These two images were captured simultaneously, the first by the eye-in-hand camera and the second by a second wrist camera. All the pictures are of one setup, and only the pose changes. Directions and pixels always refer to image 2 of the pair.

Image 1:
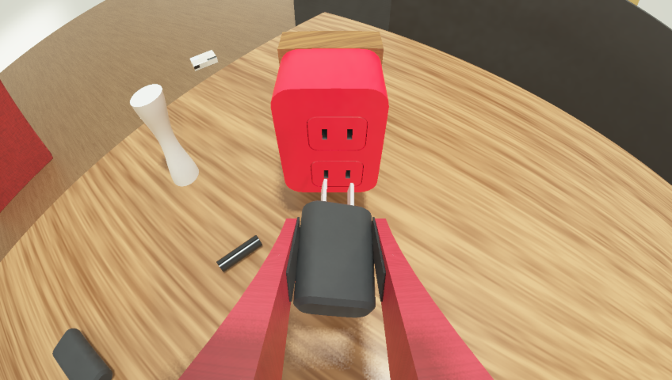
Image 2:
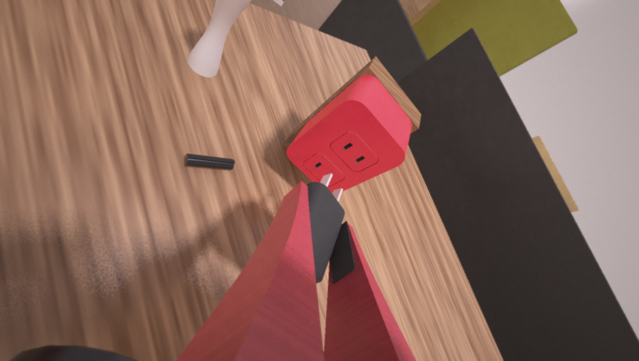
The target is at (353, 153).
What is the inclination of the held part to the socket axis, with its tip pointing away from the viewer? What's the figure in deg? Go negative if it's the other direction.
+4
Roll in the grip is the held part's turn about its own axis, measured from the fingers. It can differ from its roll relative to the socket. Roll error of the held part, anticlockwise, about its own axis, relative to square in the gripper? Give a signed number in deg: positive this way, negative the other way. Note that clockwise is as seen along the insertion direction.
-12
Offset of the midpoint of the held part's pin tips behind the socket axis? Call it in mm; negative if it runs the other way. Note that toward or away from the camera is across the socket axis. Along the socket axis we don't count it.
+8.0
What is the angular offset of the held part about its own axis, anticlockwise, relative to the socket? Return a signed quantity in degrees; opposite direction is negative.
-12
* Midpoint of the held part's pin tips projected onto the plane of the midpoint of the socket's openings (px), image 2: (344, 158)

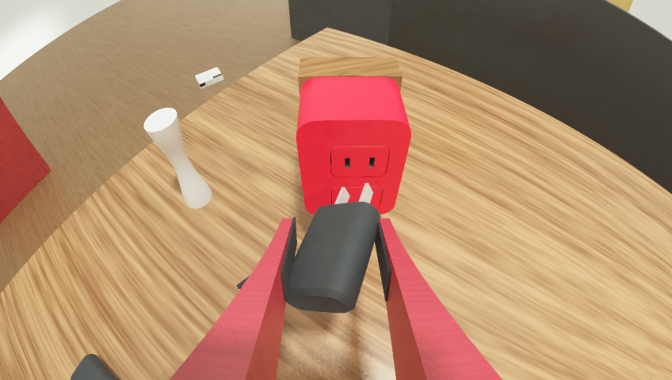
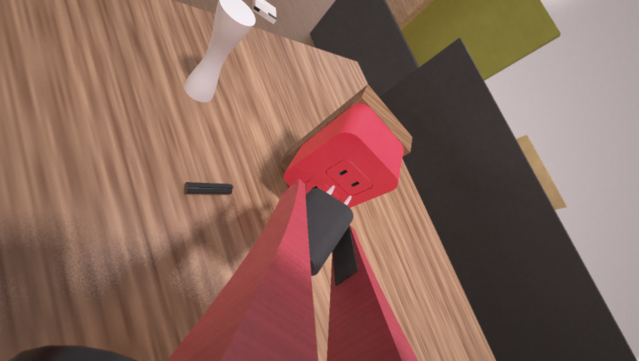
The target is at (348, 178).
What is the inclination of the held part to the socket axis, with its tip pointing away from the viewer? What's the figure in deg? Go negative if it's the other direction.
+16
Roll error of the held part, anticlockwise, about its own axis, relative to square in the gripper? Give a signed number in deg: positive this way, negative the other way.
+27
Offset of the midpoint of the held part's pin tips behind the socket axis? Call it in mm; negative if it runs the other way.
-2.0
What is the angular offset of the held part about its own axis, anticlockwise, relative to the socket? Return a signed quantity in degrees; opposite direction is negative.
+28
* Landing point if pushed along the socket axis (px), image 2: (347, 176)

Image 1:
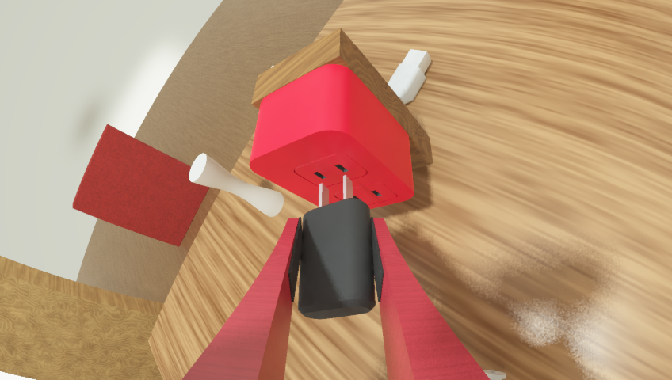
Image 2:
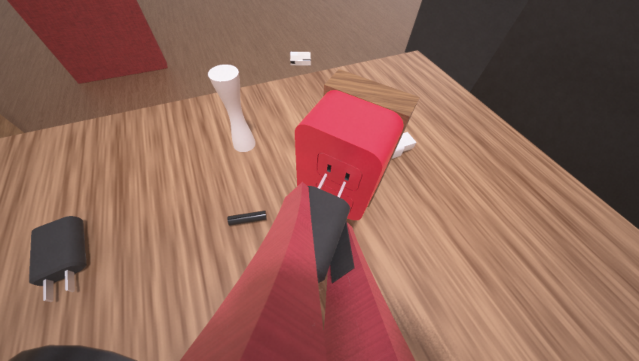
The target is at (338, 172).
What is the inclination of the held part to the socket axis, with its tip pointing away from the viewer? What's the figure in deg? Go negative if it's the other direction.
+9
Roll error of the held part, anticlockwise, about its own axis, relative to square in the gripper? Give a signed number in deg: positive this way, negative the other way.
+30
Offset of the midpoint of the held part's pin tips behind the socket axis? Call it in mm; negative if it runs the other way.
+4.6
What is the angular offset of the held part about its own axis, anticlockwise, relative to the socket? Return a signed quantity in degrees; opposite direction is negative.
-6
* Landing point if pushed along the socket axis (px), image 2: (336, 176)

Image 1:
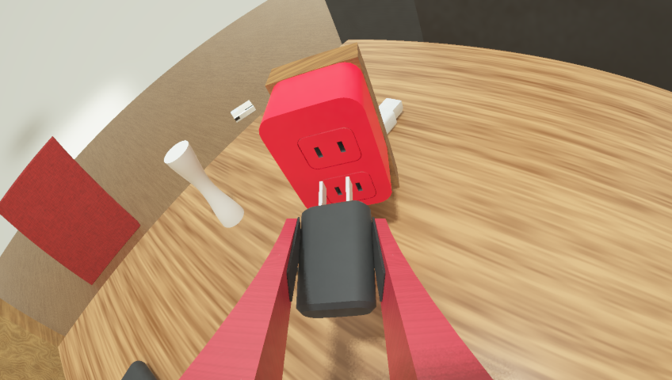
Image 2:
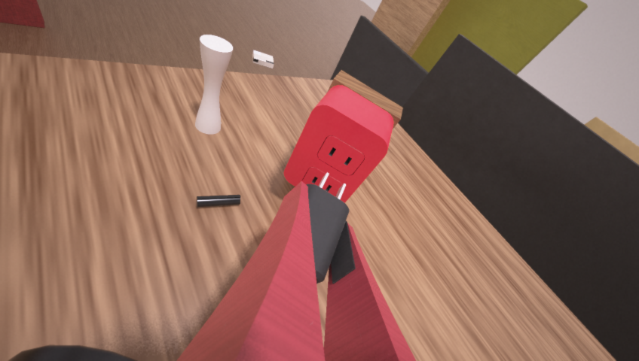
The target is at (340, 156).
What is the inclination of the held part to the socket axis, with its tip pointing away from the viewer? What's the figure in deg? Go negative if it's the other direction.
-6
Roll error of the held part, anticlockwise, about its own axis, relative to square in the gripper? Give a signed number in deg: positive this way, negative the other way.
+16
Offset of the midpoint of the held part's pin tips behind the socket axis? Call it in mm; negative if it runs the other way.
+2.1
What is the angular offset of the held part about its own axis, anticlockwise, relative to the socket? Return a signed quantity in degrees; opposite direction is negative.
-3
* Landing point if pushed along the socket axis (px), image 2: (343, 160)

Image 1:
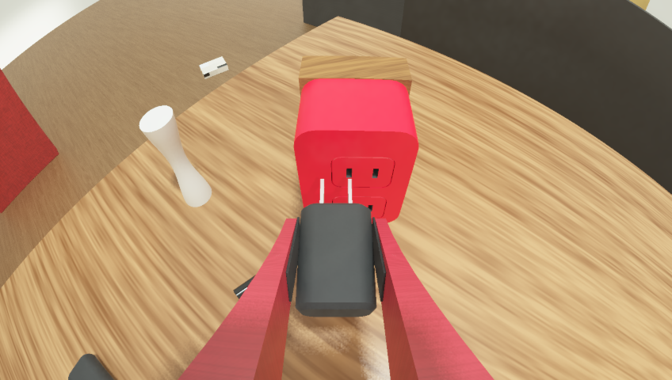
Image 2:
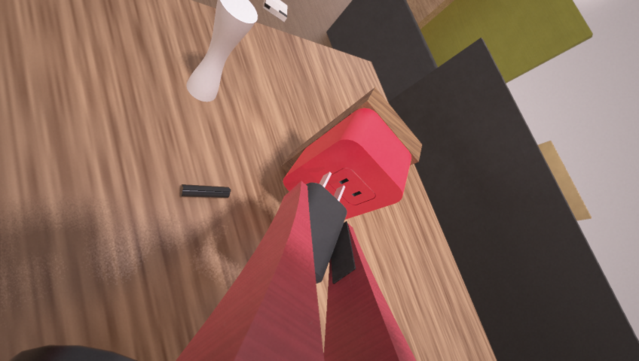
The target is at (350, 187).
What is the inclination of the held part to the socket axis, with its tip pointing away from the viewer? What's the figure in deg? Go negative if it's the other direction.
+1
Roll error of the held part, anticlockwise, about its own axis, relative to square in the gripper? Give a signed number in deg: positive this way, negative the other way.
0
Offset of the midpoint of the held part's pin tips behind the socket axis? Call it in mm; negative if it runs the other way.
-5.9
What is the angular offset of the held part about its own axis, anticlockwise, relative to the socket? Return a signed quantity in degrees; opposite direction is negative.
0
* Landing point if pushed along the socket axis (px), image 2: (337, 174)
